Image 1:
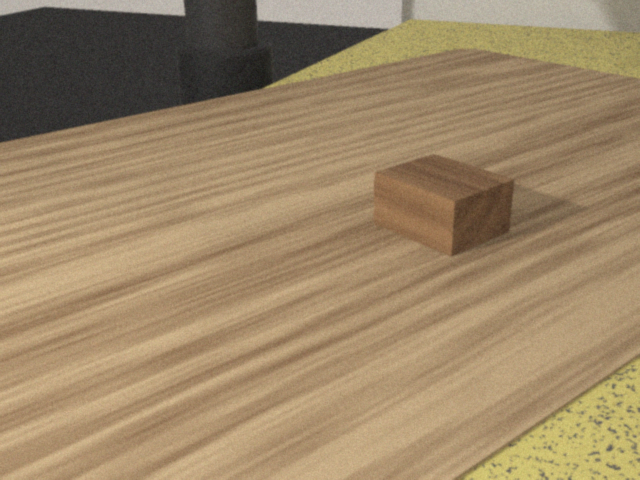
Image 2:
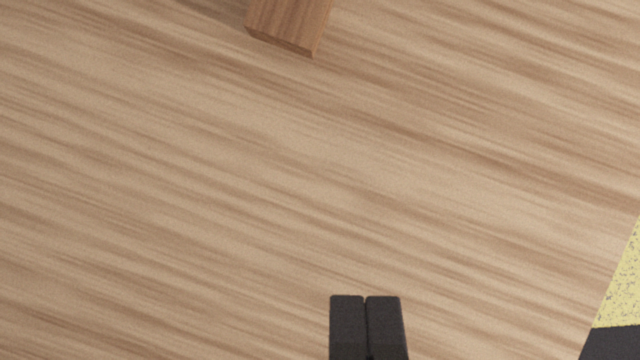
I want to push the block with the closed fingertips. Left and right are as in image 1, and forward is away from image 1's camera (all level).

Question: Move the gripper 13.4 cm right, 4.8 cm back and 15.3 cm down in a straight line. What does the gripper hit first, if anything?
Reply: The block
